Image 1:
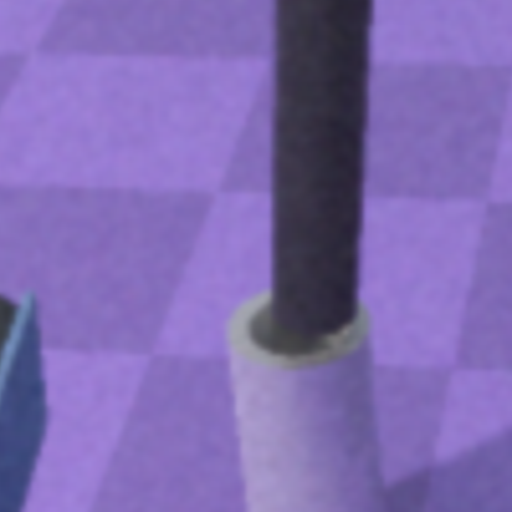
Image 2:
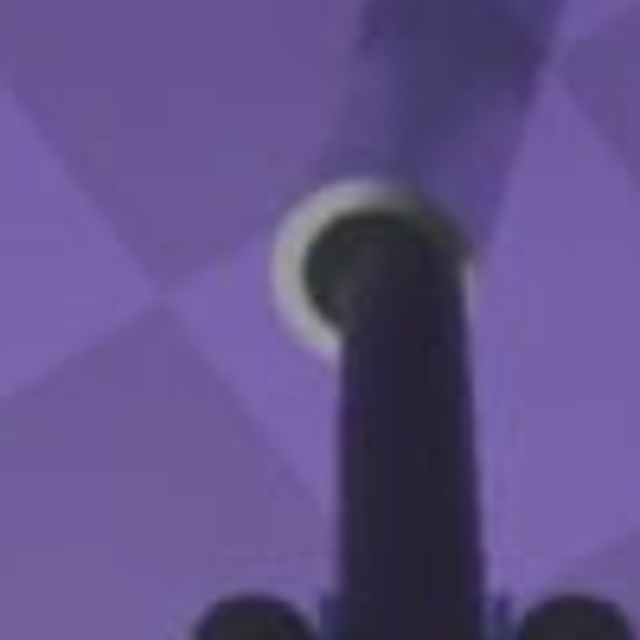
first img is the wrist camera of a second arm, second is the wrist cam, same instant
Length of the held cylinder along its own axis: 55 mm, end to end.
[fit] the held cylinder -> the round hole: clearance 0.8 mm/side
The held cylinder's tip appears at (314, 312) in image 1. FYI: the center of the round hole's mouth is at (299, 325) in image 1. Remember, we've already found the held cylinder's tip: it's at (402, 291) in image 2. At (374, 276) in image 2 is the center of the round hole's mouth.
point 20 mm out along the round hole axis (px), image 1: (281, 144)
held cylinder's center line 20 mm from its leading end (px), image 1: (319, 141)
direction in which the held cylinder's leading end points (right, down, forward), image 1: [-0.05, 0.77, 0.63]
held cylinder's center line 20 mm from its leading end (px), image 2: (406, 432)
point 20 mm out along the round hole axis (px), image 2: (326, 410)
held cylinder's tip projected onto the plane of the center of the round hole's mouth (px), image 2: (407, 276)
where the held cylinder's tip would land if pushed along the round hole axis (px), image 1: (316, 333)
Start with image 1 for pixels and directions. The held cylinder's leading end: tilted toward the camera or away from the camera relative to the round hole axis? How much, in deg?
away, 7 degrees
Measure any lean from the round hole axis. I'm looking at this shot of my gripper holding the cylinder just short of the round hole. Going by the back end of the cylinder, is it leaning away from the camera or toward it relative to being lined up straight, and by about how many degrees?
Toward the camera, 7°
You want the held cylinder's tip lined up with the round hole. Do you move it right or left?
left
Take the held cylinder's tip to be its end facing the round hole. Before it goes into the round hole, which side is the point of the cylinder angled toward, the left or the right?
It's angled toward the left.
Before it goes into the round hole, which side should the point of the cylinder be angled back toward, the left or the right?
It should be angled back toward the right.
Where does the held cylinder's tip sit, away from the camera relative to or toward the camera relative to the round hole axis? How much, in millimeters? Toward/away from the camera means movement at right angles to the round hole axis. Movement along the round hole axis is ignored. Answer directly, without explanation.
toward, 1.5 mm
